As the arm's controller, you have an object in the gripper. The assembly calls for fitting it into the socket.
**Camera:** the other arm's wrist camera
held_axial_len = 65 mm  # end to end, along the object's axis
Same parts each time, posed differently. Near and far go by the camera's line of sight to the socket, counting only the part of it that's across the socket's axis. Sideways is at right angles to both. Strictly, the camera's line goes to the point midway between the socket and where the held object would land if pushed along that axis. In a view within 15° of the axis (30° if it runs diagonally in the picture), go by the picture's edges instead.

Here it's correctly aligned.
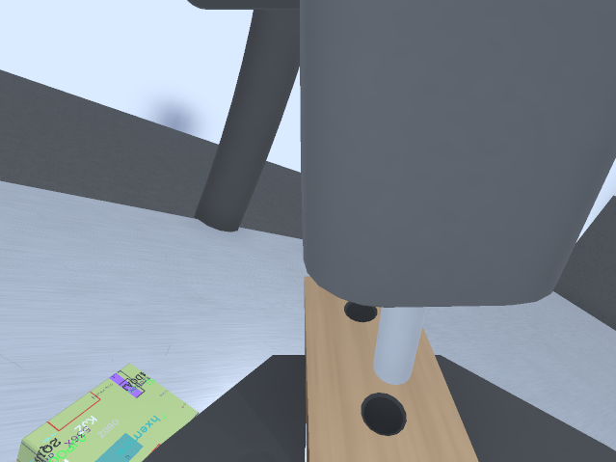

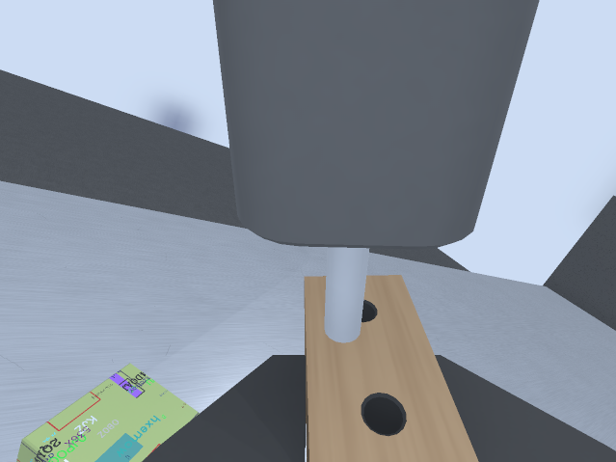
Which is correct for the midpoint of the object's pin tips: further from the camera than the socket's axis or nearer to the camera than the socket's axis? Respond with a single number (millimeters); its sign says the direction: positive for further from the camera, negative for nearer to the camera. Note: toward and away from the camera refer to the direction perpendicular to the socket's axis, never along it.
2.4
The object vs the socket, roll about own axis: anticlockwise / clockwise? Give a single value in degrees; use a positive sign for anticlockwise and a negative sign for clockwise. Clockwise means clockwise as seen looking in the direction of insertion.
-3.9
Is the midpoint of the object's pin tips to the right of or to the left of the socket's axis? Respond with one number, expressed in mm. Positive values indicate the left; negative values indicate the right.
5.6
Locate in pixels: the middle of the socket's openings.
[370, 353]
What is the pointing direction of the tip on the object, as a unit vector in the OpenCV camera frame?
[0.00, 0.86, 0.51]

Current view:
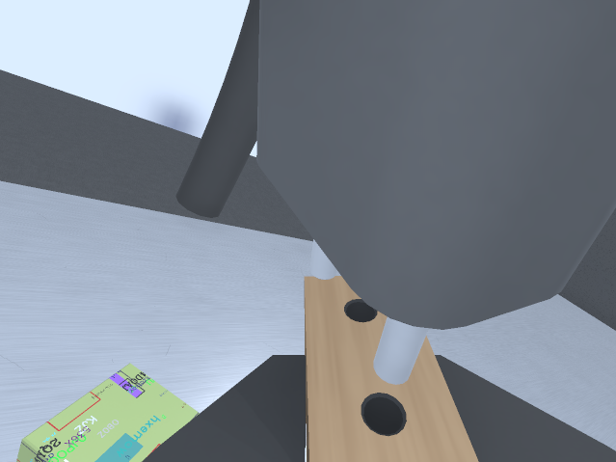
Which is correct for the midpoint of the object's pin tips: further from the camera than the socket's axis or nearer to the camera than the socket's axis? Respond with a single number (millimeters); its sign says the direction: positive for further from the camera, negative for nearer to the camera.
-1.1
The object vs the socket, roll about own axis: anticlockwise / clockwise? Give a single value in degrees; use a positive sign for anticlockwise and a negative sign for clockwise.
22.0
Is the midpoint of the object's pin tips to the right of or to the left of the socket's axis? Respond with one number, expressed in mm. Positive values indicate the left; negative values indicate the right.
3.3
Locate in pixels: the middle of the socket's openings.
[370, 353]
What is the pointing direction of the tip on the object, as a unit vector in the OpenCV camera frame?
[-0.10, 0.84, 0.53]

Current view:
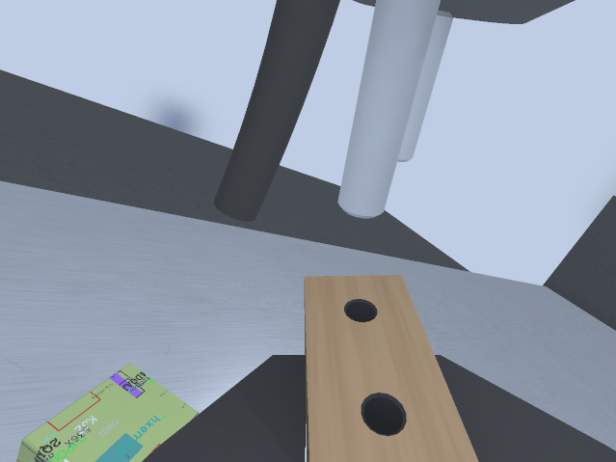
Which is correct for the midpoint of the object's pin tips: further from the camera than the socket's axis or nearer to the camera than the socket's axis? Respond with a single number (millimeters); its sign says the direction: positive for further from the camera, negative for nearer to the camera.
1.3
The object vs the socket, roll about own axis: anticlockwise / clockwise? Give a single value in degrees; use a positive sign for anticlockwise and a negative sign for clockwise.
-24.4
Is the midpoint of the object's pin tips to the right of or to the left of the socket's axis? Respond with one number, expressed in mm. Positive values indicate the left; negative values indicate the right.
1.5
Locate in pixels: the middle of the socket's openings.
[370, 353]
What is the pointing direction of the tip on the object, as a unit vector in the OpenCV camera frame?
[-0.13, 0.85, 0.51]

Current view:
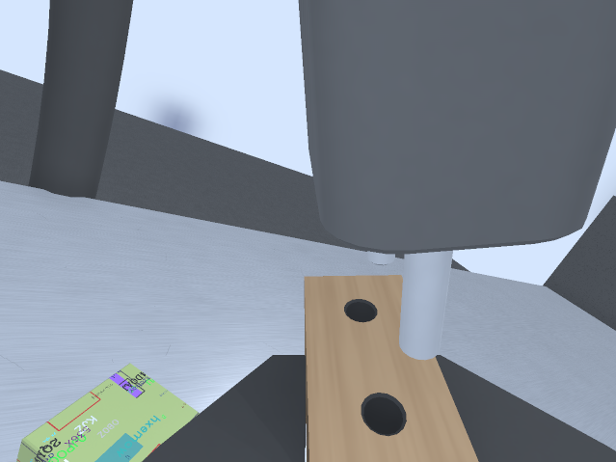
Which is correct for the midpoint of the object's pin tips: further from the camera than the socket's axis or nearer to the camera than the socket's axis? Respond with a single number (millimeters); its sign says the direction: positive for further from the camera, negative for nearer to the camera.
0.9
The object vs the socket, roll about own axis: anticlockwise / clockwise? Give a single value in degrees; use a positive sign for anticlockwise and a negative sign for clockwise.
0.8
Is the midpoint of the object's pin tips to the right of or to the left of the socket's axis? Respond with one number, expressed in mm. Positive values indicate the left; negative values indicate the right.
-2.4
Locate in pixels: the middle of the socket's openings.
[370, 353]
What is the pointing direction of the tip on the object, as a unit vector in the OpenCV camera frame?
[0.07, 0.89, 0.45]

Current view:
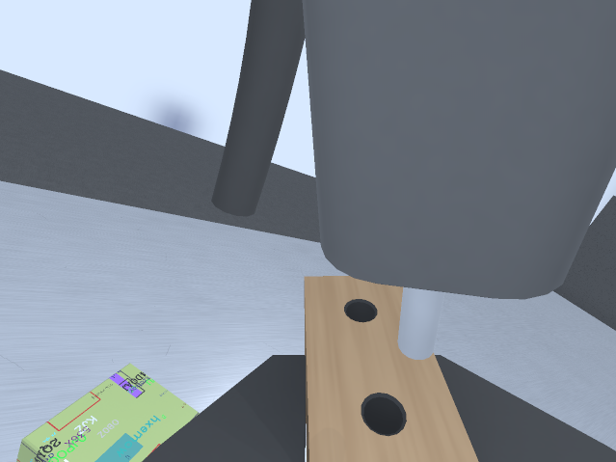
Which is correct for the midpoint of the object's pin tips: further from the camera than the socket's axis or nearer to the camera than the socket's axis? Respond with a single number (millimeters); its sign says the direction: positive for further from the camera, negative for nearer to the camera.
4.9
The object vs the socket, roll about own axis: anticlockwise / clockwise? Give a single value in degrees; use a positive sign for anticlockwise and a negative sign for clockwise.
-17.1
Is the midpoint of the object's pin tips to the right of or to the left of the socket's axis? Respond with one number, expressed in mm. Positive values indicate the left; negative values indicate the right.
-5.1
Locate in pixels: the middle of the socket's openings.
[370, 353]
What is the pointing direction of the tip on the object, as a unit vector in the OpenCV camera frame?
[0.08, 0.82, 0.57]

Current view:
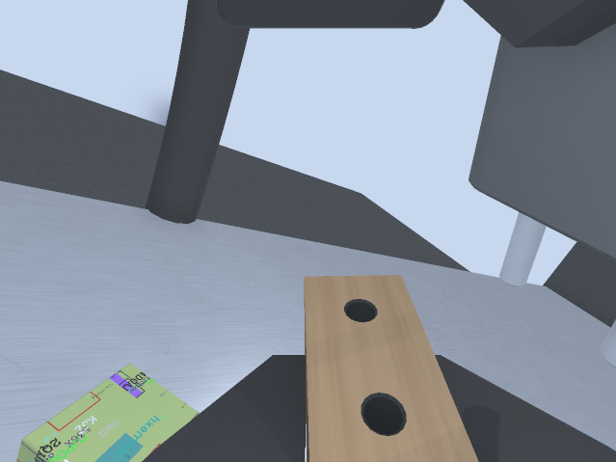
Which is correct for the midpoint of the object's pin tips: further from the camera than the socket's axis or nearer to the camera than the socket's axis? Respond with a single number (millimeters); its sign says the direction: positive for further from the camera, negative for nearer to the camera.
20.0
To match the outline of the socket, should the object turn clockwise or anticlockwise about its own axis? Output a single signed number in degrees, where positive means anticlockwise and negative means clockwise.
-13.6
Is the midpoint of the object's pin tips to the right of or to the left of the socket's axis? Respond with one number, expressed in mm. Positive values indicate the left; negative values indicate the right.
-23.0
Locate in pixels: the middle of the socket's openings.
[370, 353]
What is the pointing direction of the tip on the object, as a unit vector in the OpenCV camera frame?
[0.00, 0.89, 0.46]

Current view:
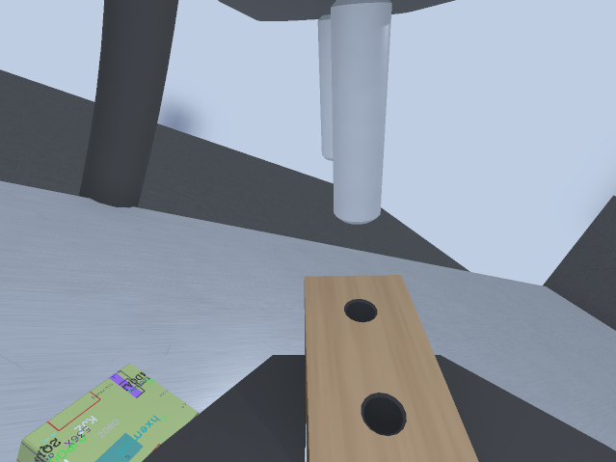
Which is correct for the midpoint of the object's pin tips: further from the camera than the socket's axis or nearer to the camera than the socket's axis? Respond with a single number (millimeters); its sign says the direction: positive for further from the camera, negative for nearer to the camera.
1.2
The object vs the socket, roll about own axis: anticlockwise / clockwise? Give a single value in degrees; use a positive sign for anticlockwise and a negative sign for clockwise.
-0.1
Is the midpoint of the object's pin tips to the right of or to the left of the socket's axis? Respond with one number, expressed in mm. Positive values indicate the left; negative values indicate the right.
5.6
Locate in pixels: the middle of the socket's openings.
[370, 353]
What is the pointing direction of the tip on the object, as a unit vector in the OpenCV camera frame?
[0.05, 0.88, 0.48]
